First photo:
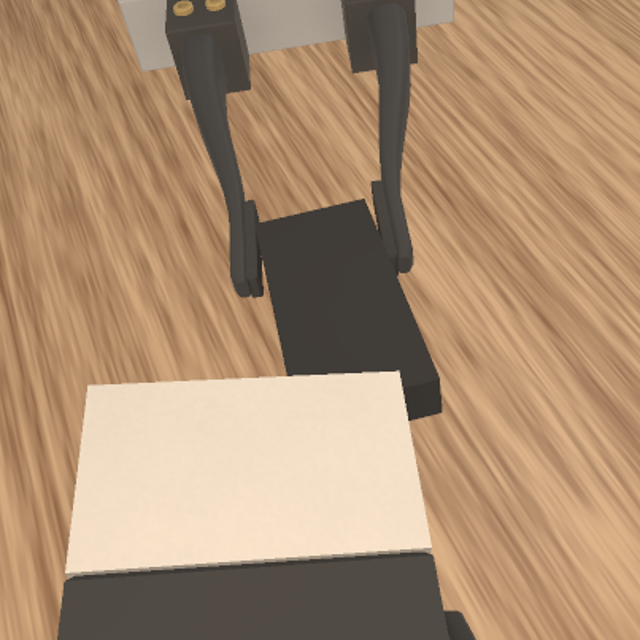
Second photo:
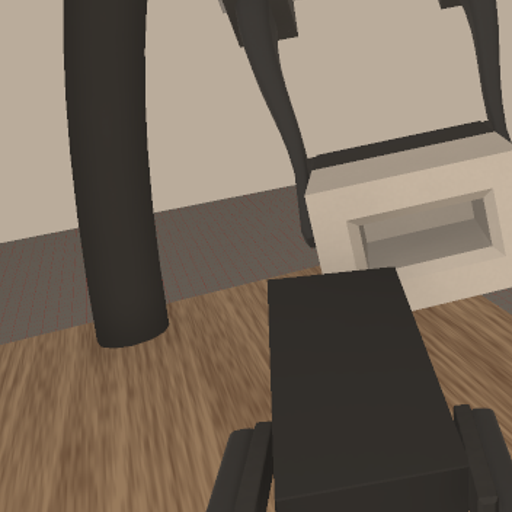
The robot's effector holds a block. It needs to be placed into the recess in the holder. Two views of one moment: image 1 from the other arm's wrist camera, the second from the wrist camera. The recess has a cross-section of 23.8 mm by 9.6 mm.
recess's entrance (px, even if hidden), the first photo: (248, 431)
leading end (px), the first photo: (370, 413)
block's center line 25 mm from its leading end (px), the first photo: (338, 309)
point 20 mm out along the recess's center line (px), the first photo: (244, 321)
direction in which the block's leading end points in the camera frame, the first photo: [0.19, 0.61, -0.77]
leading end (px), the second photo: (332, 292)
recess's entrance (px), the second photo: (427, 238)
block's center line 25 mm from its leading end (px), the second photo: (349, 376)
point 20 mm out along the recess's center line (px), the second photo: (439, 273)
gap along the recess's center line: 5 mm
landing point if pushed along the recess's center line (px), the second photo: (333, 284)
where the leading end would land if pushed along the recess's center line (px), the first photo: (374, 440)
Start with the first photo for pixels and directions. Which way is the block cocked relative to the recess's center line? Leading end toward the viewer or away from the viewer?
toward
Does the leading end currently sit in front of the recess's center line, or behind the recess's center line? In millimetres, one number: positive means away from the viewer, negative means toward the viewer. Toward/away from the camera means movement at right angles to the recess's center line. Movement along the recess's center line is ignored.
6
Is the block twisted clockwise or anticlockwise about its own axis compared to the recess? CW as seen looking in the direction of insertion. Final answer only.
clockwise
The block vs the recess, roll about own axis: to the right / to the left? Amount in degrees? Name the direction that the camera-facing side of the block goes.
10 degrees left
